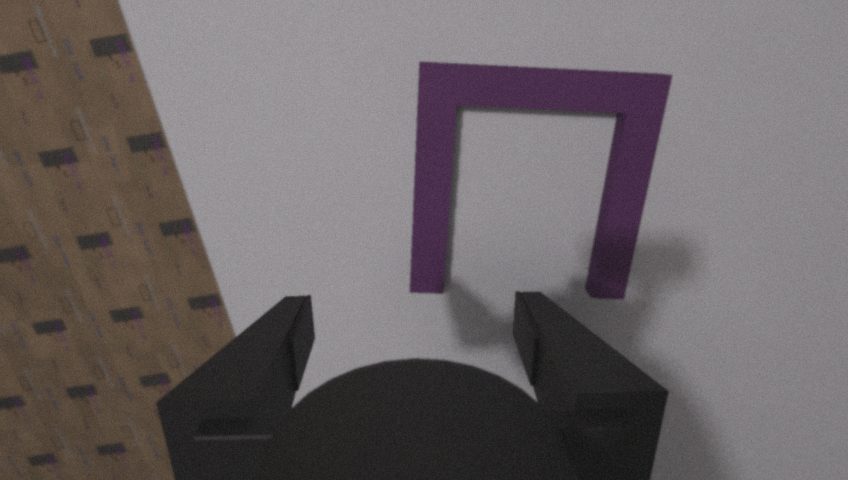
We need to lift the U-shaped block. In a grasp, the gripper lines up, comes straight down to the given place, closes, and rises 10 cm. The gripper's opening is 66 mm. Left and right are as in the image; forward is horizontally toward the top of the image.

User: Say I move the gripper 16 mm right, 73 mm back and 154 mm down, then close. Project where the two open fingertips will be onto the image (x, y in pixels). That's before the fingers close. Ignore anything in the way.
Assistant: [386, 294] and [485, 292]

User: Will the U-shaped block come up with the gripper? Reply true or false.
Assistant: true

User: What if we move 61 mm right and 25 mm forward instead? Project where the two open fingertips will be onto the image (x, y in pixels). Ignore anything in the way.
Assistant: [504, 243] and [712, 240]

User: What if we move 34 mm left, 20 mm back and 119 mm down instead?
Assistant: [292, 240] and [410, 238]

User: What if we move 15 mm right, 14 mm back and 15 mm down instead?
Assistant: [364, 328] and [542, 325]

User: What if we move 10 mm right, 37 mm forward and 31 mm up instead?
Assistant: [318, 248] and [586, 243]
